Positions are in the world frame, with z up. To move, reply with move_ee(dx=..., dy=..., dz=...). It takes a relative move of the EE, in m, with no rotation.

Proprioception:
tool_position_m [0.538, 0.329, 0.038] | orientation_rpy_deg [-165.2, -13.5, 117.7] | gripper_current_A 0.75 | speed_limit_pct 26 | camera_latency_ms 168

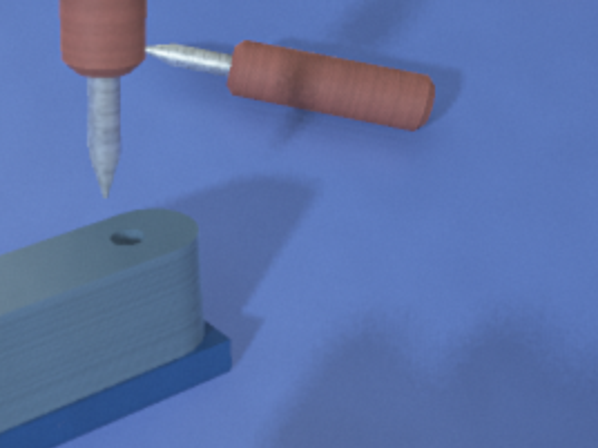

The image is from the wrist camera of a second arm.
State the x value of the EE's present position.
0.538 m

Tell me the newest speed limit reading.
26%
